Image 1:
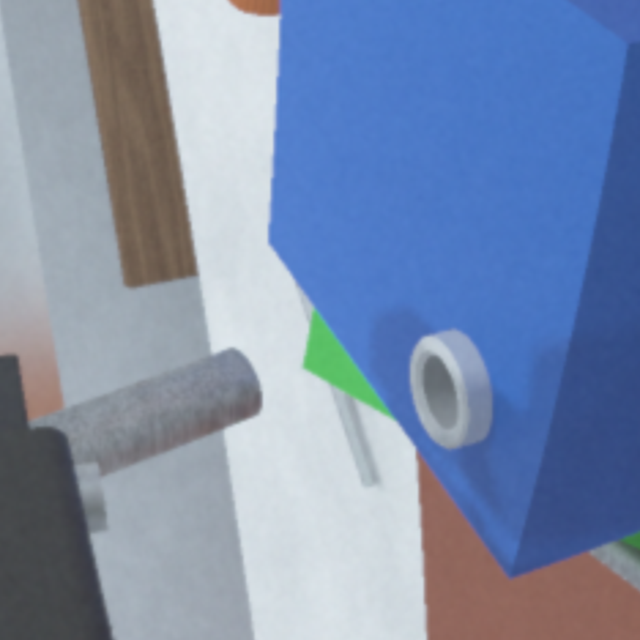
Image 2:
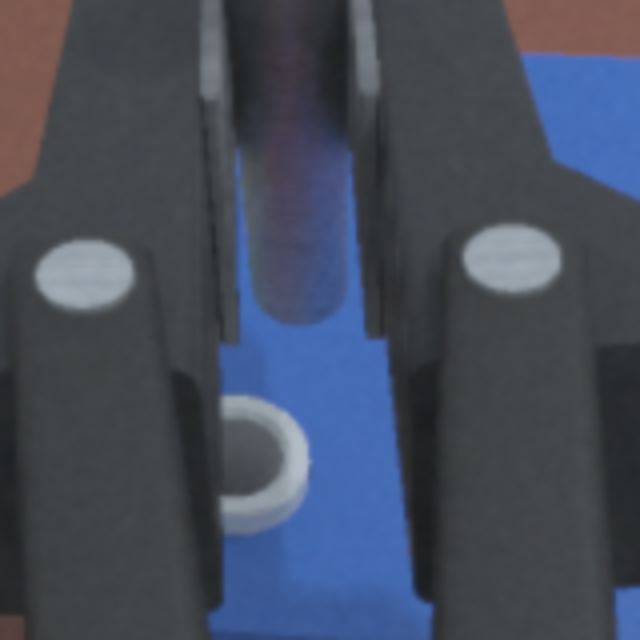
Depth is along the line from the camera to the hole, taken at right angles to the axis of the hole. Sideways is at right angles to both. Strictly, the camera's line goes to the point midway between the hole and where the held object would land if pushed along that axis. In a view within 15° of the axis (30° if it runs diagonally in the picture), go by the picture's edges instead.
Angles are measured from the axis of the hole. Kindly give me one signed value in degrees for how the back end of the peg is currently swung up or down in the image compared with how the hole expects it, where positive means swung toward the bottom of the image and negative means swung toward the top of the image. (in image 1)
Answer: +8°

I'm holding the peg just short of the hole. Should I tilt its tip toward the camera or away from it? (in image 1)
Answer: Toward the camera.

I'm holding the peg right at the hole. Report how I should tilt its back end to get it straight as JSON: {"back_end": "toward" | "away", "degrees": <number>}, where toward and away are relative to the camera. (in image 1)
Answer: {"back_end": "away", "degrees": 7}

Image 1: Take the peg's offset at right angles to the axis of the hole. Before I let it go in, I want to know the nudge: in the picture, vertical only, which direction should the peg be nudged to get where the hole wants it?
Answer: Down

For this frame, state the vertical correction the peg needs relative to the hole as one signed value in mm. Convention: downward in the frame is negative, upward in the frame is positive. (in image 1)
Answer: -6 mm

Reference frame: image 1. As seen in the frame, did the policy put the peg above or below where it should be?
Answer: Above
